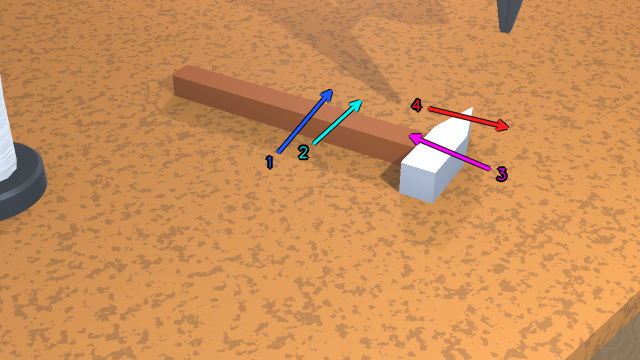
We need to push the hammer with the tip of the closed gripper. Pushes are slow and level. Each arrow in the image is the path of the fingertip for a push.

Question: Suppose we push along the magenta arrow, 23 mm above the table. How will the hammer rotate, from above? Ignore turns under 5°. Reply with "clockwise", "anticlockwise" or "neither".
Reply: neither

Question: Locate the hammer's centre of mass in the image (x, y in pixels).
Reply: (419, 150)
